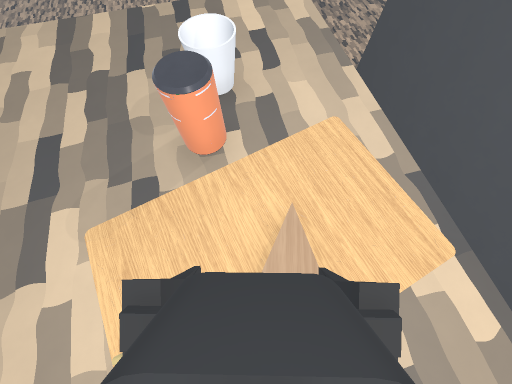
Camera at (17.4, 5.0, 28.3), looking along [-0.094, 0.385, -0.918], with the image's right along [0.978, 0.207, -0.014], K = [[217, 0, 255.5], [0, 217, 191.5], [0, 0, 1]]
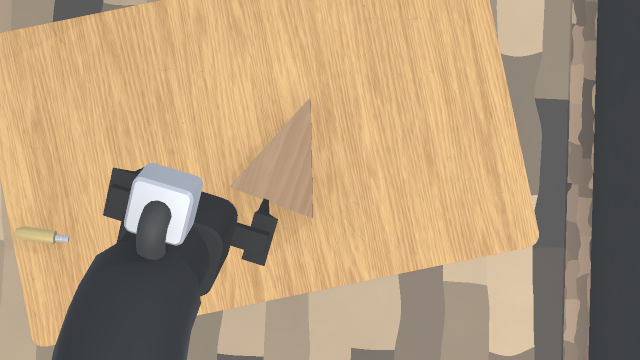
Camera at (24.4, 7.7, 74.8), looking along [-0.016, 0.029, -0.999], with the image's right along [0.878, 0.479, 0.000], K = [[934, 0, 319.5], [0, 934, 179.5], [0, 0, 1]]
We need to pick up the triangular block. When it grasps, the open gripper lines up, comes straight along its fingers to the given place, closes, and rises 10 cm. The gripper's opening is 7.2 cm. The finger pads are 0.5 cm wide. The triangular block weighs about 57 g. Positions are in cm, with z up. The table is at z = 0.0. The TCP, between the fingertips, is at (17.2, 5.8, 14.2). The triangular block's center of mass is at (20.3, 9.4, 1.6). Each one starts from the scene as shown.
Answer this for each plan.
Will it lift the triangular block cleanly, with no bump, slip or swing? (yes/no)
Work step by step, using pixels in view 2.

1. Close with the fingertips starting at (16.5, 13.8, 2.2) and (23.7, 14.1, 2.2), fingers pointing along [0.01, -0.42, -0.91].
Open fingertips: (269, 94) and (352, 136)
Their height above the table: 2.2 cm
Way in: clear.
The fingers overlap it by 1.2 cm from their tips.
Width at the pads: 0.9 cm
Once gripped, the pads press on it about 20° from head-on.
Weight: about 57 g
Center of mass: (284, 168)
The pads can hold that.
Answer: yes

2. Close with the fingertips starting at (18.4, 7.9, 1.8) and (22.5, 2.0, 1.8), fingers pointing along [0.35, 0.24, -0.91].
Open fingertips: (255, 172) and (264, 264)
Their height above the table: 1.8 cm
Way in: a finger hits the triangular block at (242, 172).
Answer: no

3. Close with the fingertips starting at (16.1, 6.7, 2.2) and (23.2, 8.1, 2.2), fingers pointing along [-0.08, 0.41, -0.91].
Open fingertips: (221, 171) and (309, 199)
Their height above the table: 2.2 cm
Way in: a finger hits the triangular block at (307, 207).
Answer: no
